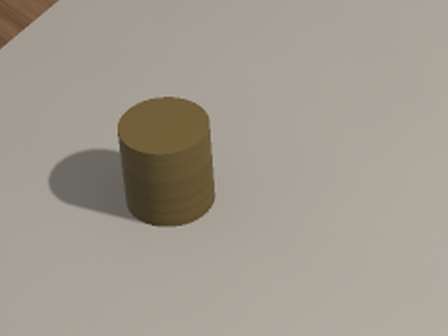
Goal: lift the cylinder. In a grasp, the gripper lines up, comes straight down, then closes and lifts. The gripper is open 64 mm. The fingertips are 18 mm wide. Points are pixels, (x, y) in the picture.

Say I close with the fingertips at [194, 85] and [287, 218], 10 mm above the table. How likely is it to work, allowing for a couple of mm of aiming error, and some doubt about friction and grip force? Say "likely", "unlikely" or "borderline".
unlikely
